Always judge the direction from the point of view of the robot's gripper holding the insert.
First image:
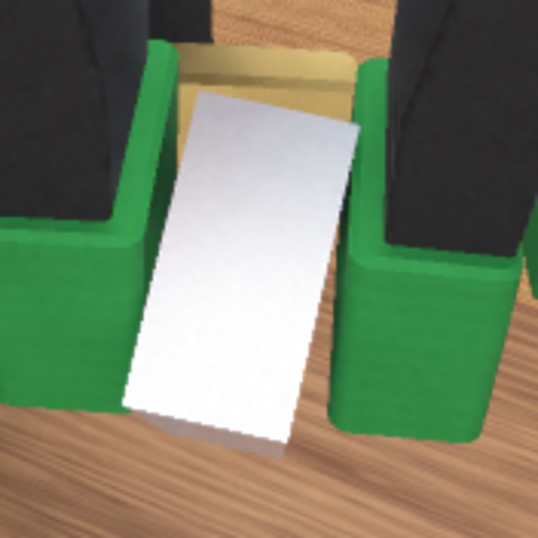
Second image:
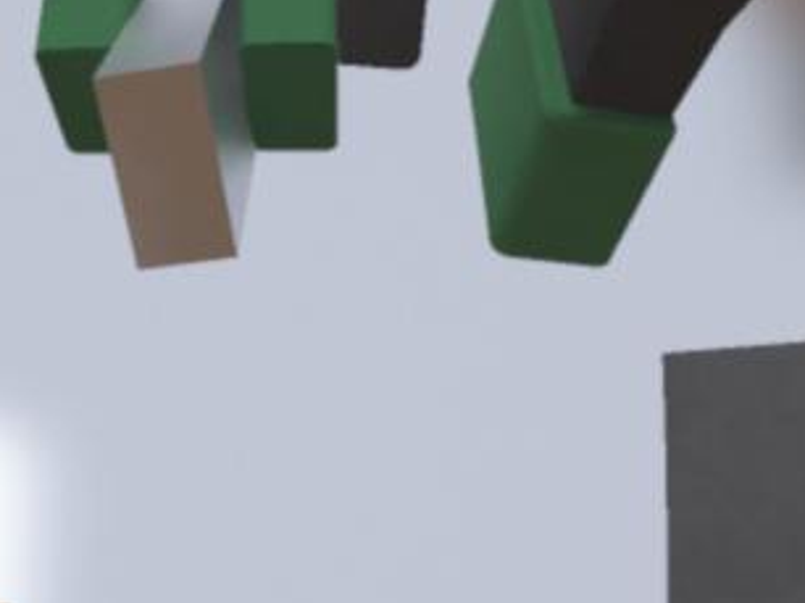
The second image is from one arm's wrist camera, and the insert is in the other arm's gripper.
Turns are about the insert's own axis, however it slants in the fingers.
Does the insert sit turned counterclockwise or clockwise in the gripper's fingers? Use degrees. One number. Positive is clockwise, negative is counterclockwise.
+8
